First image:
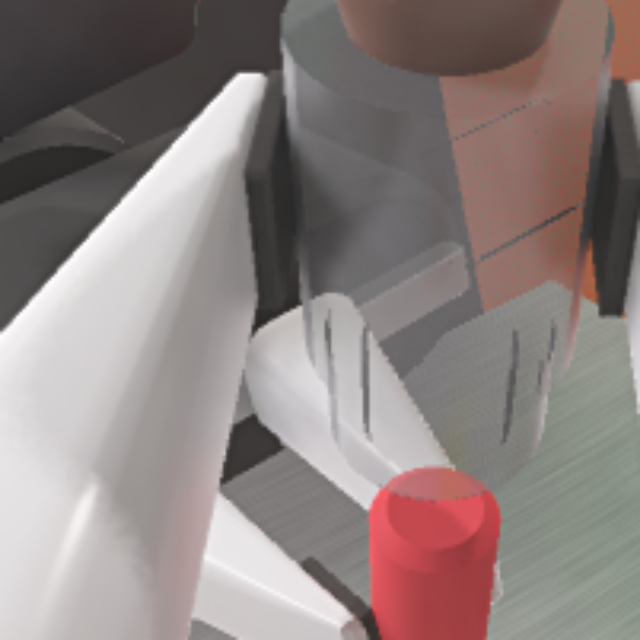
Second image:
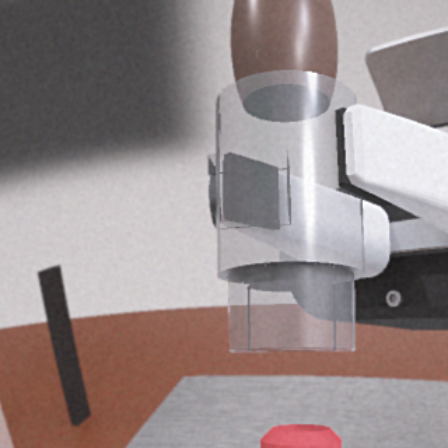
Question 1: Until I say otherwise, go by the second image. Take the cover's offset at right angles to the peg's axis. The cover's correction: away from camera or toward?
Away from the camera.
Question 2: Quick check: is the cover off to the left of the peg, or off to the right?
It's off to the left.
